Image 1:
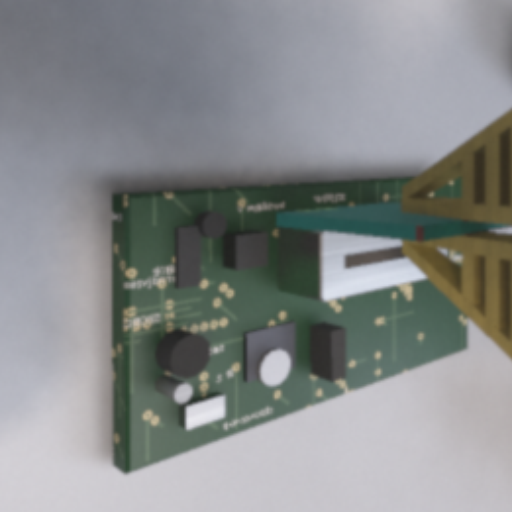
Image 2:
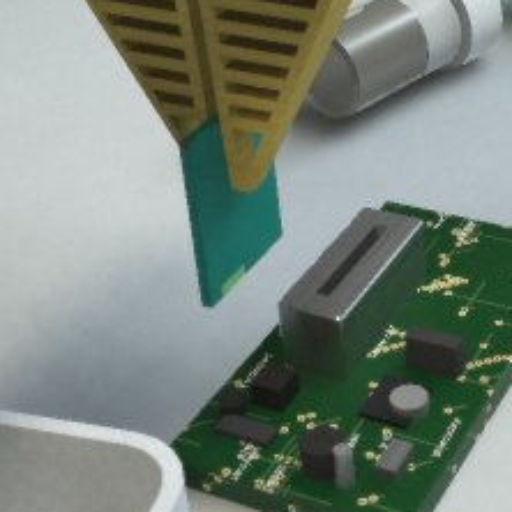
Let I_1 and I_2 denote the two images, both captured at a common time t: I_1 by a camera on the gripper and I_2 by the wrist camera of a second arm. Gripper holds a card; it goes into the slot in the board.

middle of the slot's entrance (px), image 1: x=391, y=254
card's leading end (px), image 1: x=335, y=213
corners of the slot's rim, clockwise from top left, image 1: x=343, y=255, x=432, y=240, x=432, y=253, x=344, y=269
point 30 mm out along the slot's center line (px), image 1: x=510, y=272
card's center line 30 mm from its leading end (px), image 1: x=470, y=224
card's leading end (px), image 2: x=243, y=270
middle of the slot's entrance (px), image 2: x=353, y=259
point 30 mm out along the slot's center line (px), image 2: x=342, y=118
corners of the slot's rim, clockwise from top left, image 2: x=376, y=224, x=388, y=227, x=328, y=296, x=315, y=293
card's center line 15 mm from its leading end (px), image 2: x=234, y=197
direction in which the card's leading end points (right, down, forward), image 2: [0.06, 0.90, 0.43]
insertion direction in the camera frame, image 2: [0.05, 0.90, 0.44]
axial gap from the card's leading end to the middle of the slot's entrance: 8.1 mm
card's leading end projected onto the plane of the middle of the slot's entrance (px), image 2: x=248, y=308
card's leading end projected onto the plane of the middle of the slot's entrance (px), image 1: x=306, y=210
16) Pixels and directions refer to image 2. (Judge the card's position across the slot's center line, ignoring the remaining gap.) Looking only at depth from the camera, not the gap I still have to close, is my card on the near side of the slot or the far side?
It's on the near side.
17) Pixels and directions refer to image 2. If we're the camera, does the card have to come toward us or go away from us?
away from us
